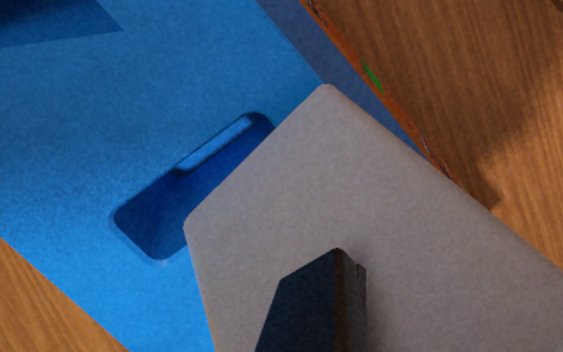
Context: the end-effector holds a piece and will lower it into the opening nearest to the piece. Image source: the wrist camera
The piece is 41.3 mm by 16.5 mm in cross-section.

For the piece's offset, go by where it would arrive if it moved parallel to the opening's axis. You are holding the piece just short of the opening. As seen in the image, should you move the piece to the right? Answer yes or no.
No
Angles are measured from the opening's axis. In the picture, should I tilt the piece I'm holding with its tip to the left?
No
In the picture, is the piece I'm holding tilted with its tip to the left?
Yes
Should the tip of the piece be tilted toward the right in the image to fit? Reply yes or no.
yes
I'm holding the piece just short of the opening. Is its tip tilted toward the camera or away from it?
Away from the camera.
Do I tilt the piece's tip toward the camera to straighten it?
Yes.
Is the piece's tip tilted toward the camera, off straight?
No.
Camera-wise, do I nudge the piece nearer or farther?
farther
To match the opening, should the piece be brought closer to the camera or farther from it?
Farther
